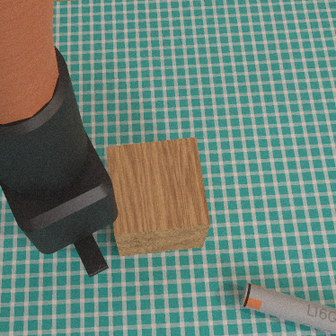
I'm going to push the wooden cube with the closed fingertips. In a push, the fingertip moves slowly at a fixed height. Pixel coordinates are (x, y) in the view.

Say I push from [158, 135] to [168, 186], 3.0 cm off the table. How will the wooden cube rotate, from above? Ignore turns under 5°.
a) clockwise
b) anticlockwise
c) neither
a
